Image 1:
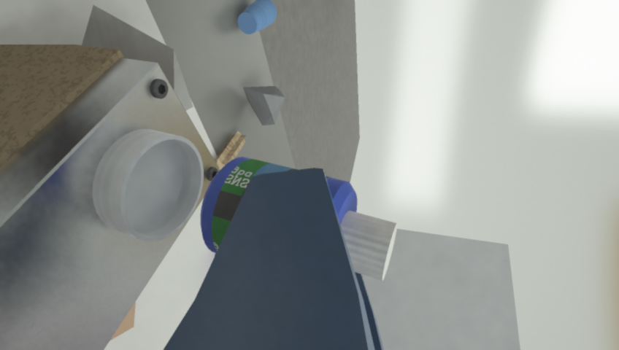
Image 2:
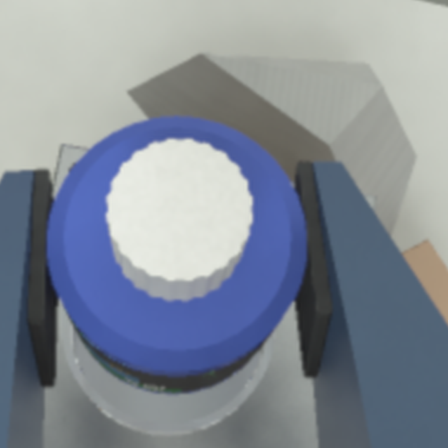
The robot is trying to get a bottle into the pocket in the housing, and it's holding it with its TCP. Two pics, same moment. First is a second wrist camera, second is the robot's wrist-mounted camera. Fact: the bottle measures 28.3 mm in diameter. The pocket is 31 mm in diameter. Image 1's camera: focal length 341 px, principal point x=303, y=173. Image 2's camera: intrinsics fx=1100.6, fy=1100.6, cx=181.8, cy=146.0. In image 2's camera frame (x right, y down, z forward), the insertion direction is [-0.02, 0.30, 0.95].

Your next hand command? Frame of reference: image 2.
Shift the bottle 1.1 mm down in the image. Then push it straight in.
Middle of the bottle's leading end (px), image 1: x=228, y=203
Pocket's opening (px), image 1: x=167, y=188
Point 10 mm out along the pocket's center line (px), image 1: x=193, y=196
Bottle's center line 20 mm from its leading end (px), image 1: x=290, y=221
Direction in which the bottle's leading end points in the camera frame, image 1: [-0.91, -0.22, 0.35]
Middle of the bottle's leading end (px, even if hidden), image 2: x=172, y=290
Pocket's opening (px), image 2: x=168, y=321
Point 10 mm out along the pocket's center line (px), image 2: x=169, y=311
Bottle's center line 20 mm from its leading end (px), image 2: x=175, y=262
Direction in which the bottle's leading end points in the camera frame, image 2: [-0.02, 0.29, 0.96]
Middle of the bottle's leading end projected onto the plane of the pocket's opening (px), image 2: x=171, y=314
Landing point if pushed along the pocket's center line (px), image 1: x=170, y=186

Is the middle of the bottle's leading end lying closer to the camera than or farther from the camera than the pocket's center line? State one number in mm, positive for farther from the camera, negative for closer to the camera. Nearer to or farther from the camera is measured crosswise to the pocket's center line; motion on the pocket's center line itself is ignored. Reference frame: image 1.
0.6

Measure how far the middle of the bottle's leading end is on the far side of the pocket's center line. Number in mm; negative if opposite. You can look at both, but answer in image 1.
0.6

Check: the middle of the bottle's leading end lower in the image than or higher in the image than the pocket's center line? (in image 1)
Higher

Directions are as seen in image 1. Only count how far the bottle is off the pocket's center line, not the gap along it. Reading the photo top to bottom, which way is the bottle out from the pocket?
Toward the top
